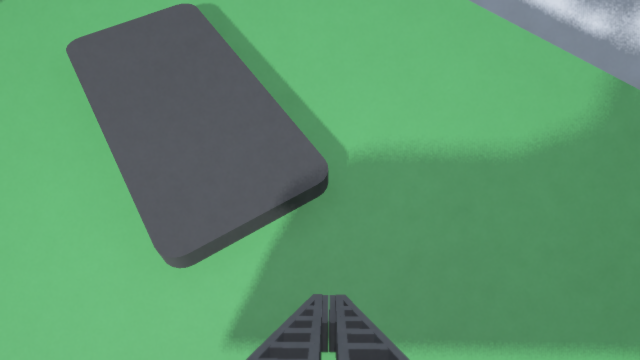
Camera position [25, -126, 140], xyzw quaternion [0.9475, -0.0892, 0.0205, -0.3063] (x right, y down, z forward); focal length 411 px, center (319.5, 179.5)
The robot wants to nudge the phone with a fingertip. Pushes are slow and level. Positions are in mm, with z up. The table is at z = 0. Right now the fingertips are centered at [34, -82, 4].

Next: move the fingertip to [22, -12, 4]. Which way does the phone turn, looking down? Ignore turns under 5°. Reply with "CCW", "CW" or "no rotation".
CCW

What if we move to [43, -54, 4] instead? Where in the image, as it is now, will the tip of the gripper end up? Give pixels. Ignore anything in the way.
[337, 230]

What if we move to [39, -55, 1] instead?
[328, 239]
